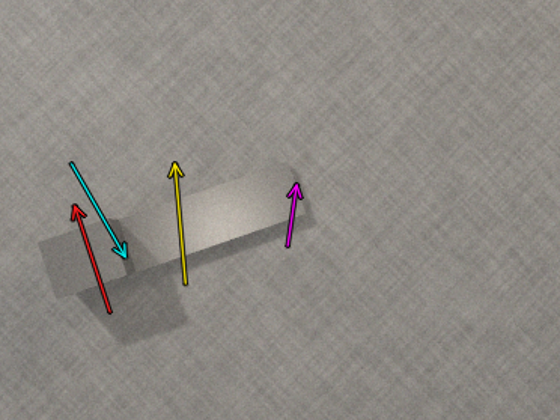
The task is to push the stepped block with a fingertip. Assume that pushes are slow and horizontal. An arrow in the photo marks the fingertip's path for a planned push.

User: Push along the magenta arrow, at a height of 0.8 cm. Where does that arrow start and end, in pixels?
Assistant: From [287, 246] to [296, 185]

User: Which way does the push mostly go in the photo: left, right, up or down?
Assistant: up

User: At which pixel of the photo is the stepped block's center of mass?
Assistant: [137, 241]

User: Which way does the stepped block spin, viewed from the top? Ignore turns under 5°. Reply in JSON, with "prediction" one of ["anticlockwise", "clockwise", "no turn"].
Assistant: {"prediction": "anticlockwise"}
